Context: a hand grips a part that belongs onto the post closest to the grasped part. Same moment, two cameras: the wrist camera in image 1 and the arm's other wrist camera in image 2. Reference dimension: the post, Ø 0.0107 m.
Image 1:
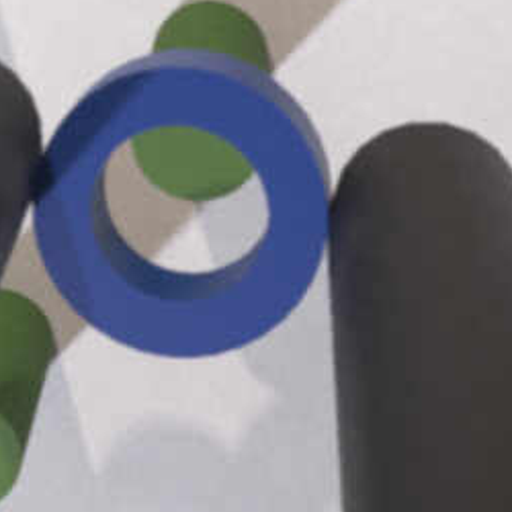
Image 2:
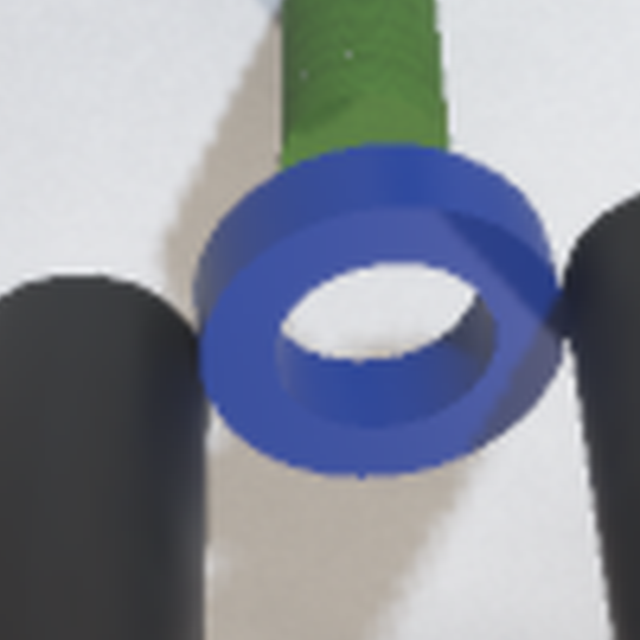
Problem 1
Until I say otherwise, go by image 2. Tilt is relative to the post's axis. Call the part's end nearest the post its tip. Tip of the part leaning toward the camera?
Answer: Yes
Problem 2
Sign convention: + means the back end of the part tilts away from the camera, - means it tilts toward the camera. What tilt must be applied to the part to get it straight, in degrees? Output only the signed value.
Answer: -6
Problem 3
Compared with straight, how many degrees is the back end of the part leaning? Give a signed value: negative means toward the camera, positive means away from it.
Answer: +6°
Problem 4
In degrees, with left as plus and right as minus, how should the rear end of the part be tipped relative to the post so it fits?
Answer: +6°
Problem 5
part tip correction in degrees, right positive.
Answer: 6
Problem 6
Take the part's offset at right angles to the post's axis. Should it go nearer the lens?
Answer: Yes
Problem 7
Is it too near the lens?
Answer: No
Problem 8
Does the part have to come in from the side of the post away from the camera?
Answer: Yes
